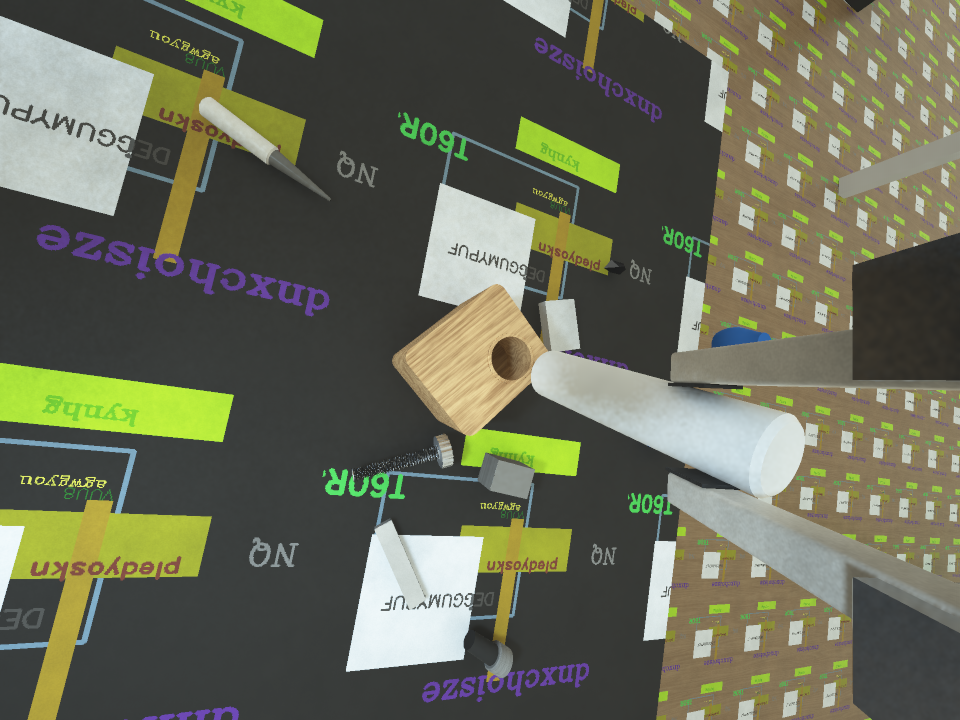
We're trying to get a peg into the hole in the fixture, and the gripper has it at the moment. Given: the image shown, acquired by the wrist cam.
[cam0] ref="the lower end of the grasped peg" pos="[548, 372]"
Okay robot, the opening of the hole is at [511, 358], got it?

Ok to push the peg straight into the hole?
No. Swing the peg's rear end 12.9° up in the image and 5.2° toward the camera, pivoting on its tip. Move the peg 10 mm up in the image and 14 mm toward the camera. Then slide it straight in.
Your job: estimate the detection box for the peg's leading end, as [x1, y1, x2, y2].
[531, 353, 564, 392]
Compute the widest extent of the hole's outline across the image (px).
44 px
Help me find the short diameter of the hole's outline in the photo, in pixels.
39 px
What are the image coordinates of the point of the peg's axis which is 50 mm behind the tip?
[612, 396]
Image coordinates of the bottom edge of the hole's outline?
[512, 380]
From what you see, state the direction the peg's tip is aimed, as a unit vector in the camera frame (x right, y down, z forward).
[-0.43, -0.19, 0.88]
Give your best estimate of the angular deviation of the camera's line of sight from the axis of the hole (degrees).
25.9°
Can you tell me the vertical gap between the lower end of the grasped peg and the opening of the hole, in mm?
21 mm
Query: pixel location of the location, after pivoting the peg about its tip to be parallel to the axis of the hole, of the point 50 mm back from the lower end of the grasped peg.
[606, 373]
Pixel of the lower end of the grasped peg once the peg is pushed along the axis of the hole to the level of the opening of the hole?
[531, 372]
